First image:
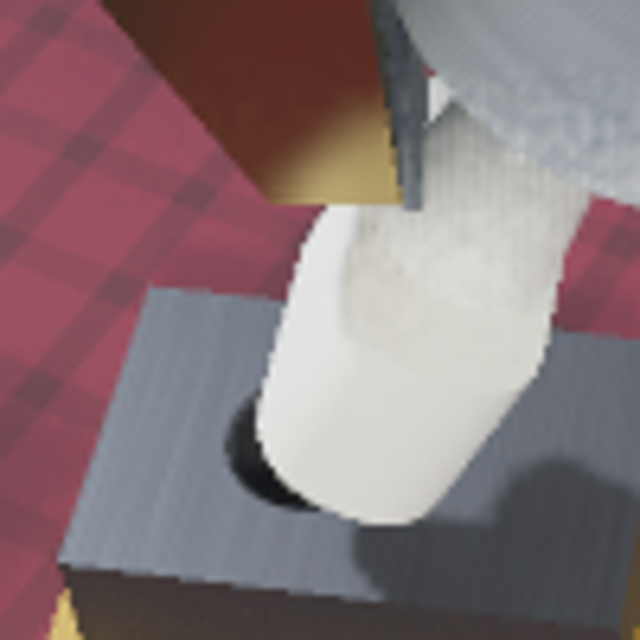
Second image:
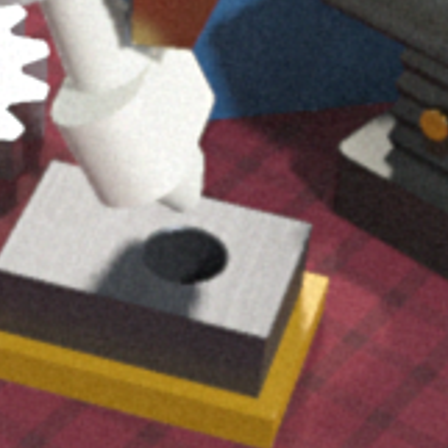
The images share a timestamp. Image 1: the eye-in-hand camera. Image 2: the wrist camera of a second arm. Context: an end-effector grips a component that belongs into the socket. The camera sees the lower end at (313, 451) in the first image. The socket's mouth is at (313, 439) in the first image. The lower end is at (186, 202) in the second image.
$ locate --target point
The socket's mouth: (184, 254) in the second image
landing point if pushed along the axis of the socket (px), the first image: (321, 496)
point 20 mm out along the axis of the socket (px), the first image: (279, 236)
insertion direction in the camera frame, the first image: [0.00, 0.63, 0.78]
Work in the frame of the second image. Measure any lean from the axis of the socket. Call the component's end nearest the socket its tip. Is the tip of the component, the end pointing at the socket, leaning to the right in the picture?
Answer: Yes
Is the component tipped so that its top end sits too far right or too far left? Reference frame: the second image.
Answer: left
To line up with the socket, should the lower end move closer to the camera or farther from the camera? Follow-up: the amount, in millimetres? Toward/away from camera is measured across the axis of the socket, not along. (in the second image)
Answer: closer, 4.6 mm
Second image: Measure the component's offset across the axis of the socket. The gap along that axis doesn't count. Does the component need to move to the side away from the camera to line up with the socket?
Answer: No
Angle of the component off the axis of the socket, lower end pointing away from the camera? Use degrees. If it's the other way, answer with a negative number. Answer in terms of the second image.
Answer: -1
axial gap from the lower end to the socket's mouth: 4.8 mm
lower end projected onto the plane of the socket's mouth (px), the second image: (183, 230)
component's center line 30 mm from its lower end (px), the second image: (88, 18)
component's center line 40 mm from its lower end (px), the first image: (597, 37)
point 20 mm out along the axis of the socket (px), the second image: (196, 131)
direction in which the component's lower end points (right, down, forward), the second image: [0.40, 0.74, 0.54]
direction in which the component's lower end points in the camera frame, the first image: [-0.46, 0.57, 0.68]
